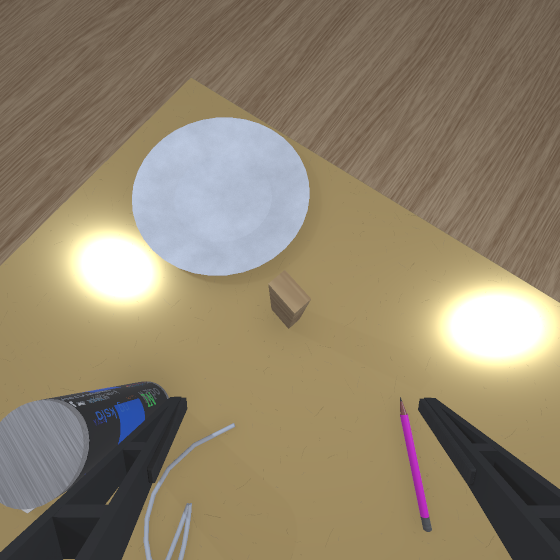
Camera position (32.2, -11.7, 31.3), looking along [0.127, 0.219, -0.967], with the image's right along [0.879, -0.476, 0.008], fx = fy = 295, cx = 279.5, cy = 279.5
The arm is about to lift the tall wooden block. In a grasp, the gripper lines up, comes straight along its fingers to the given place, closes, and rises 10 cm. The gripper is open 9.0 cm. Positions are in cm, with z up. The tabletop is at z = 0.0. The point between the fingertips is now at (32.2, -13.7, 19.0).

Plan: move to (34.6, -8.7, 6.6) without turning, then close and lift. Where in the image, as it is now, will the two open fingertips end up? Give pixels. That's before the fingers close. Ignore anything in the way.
(233, 310) and (340, 311)

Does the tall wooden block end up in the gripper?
Yes

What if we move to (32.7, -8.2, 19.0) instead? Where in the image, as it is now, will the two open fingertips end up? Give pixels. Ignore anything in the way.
(145, 278) and (354, 279)

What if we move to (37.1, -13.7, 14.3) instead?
(292, 345) and (451, 346)

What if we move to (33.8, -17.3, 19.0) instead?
(267, 472) and (509, 472)

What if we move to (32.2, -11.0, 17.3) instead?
(175, 343) and (368, 344)

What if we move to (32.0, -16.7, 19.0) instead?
(214, 484) and (460, 485)

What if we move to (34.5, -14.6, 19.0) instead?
(249, 395) and (478, 396)

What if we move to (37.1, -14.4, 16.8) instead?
(301, 358) and (490, 359)

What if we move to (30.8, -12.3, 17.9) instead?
(151, 384) and (360, 385)
